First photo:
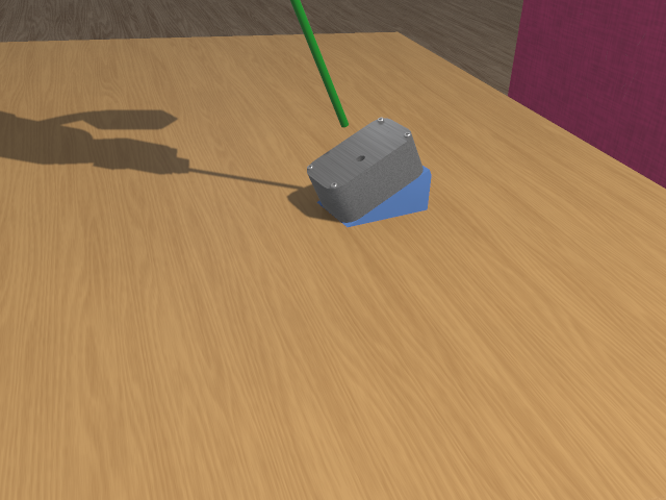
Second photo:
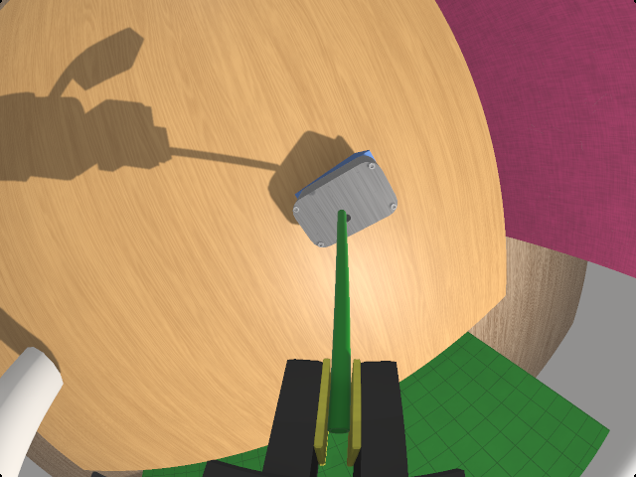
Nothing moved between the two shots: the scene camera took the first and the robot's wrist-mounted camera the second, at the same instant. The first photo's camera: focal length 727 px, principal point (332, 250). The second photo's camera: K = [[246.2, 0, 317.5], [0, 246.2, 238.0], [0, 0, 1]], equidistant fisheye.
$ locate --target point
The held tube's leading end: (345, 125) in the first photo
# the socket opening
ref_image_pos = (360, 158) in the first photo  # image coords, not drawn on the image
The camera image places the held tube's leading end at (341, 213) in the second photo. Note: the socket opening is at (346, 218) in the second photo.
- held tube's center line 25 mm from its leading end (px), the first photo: (334, 97)
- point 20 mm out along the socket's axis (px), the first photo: (352, 137)
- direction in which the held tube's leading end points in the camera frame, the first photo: [0.33, 0.67, 0.67]
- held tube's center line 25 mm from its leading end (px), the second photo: (341, 230)
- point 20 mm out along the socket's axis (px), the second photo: (346, 228)
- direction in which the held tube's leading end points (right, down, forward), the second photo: [0.08, -0.49, 0.87]
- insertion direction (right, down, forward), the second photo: [0.09, -0.46, 0.88]
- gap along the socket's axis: 23.5 mm
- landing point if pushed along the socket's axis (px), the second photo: (341, 202)
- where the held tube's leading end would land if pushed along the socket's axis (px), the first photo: (355, 150)

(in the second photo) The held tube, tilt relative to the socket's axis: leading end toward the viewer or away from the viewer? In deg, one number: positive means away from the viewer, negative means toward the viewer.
-2

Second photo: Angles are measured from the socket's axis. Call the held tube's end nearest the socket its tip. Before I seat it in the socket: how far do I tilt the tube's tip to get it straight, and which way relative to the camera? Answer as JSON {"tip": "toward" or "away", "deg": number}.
{"tip": "away", "deg": 2}

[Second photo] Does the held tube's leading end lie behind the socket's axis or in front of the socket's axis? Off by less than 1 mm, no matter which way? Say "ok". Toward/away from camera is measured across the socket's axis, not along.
in front

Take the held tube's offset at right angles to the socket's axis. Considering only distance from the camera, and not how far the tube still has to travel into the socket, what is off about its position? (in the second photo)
It is too close to the camera

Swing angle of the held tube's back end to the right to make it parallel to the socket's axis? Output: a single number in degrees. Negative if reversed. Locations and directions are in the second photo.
-1
